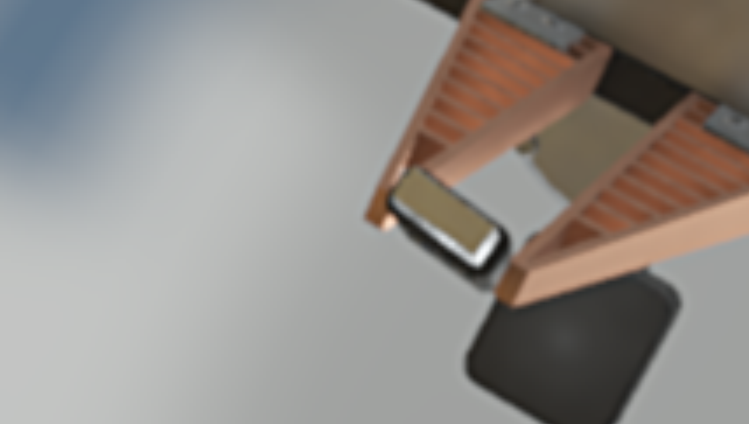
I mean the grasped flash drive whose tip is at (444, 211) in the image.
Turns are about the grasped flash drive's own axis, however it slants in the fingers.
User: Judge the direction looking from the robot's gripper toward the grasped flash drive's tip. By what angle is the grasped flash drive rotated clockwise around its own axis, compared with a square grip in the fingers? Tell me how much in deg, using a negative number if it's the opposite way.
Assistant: -6
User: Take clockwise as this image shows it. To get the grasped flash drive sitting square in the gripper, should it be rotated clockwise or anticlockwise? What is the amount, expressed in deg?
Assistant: 6° anticlockwise
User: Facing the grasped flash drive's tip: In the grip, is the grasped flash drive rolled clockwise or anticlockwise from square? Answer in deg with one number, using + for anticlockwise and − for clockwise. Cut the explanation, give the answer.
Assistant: -6
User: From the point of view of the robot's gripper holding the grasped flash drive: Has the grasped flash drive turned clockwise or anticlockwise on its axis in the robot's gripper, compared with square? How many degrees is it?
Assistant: 6° anticlockwise
